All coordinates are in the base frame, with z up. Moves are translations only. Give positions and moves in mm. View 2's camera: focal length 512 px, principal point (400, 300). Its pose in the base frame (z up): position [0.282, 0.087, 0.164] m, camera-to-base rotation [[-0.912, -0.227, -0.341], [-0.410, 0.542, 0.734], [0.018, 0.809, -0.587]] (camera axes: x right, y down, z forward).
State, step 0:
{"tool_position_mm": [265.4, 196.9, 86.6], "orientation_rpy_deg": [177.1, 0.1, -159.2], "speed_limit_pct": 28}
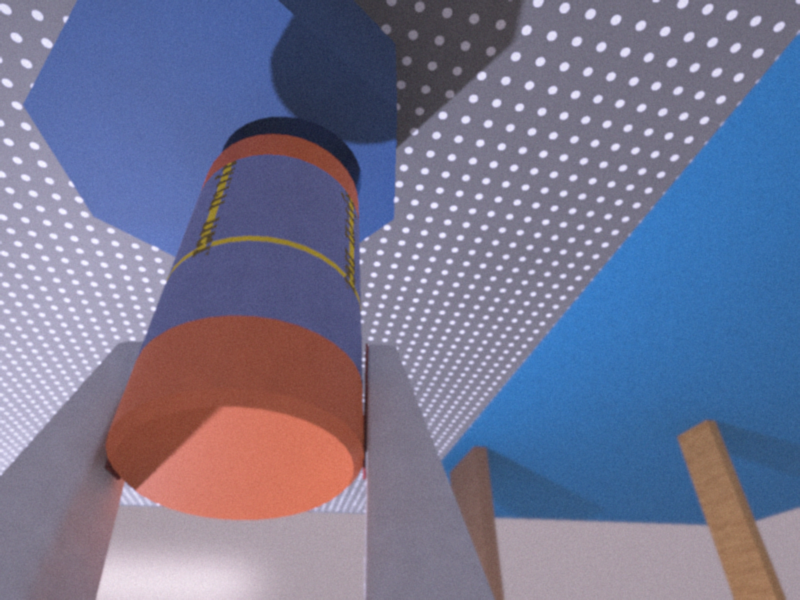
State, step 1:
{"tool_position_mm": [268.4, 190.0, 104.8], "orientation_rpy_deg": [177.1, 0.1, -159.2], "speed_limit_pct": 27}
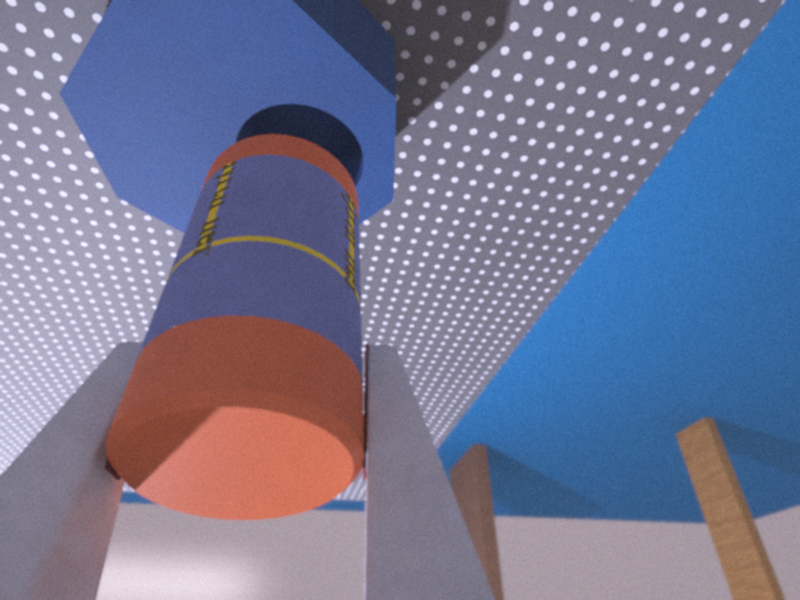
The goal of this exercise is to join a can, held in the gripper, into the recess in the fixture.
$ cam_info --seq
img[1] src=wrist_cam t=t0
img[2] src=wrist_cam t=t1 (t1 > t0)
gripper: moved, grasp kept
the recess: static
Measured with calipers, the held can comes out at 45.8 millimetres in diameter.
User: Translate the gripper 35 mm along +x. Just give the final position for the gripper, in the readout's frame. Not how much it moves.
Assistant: [303.4, 190.0, 104.8]
